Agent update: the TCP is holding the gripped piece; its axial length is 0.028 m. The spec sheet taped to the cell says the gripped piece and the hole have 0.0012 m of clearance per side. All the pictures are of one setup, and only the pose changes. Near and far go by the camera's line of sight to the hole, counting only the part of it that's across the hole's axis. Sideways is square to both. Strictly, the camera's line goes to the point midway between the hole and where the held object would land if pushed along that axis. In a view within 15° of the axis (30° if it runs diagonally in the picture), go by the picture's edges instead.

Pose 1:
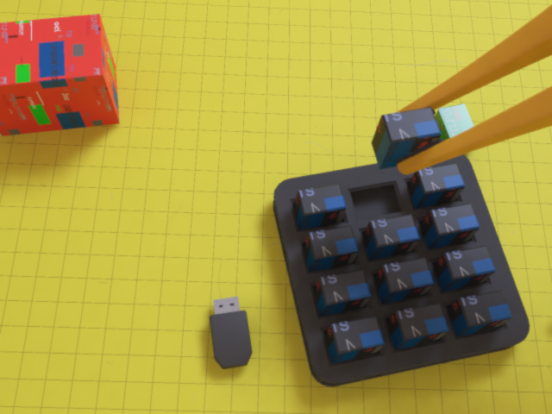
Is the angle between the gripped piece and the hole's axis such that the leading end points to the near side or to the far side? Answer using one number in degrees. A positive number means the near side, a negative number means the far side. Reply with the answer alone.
0
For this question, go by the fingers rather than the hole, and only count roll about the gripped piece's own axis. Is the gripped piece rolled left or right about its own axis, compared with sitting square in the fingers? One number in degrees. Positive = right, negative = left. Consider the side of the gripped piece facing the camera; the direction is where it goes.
0
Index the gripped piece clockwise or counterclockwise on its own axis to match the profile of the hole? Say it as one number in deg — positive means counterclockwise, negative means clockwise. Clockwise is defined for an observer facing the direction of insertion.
0
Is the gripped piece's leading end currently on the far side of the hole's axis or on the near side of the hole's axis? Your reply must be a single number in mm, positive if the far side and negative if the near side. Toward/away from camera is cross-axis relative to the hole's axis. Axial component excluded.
0.0
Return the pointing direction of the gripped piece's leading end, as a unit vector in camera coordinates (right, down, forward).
[-0.05, 0.40, 0.92]
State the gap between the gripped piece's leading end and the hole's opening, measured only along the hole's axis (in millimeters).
59.2

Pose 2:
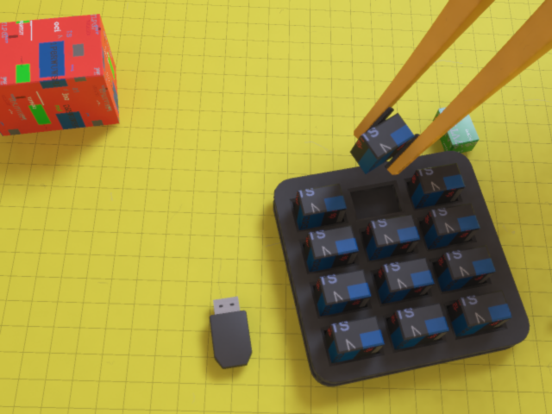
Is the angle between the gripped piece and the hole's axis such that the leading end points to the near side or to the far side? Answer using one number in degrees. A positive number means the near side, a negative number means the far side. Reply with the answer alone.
-8
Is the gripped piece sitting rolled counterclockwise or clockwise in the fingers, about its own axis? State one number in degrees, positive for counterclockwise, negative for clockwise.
-6
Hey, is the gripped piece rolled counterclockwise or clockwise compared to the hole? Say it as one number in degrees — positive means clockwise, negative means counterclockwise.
-22
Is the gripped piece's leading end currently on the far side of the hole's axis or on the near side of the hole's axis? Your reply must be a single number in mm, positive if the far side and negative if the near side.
13.7
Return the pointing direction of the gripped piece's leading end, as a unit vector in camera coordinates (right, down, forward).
[-0.10, 0.23, 0.97]
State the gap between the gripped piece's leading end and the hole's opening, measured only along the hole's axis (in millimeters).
27.2

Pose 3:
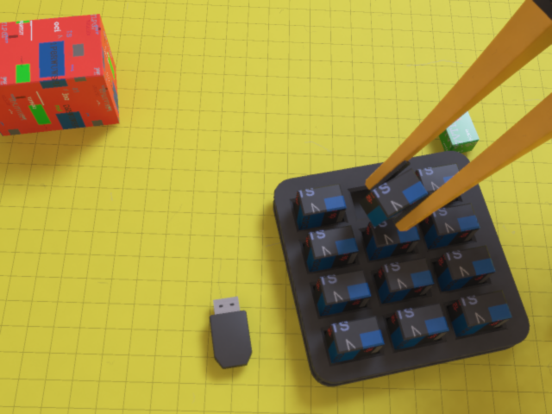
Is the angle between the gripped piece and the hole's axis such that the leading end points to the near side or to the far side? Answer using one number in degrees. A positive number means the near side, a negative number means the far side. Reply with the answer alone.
-9
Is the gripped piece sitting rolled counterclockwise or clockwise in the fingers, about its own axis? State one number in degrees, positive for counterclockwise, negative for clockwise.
0
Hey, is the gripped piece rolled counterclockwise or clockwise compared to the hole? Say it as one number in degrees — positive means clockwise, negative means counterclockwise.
-20
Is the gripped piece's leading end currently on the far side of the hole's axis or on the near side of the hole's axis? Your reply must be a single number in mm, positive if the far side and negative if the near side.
-14.5
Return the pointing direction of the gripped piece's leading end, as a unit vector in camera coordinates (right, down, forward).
[-0.09, 0.20, 0.98]
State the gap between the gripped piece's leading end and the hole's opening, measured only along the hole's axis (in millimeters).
29.8

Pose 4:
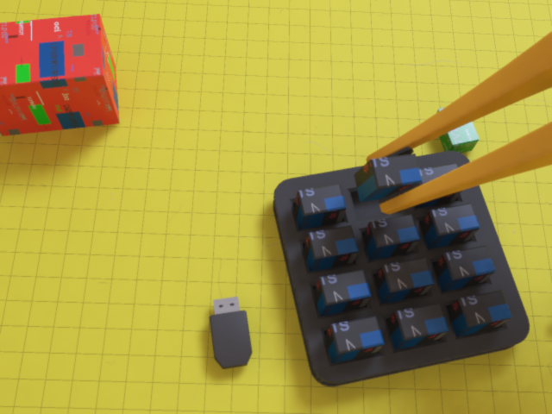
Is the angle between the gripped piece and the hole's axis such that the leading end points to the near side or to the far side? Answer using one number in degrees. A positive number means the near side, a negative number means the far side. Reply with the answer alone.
-5
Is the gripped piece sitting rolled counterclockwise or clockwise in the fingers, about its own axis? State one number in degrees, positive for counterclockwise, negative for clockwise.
1
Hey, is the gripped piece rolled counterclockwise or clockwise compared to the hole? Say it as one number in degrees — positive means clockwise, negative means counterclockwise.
0
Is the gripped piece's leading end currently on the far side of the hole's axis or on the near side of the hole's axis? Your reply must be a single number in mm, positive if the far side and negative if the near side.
-6.8
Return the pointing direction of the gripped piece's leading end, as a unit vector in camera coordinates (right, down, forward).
[-0.19, 0.24, 0.95]
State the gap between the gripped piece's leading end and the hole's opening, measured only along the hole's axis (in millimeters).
30.7
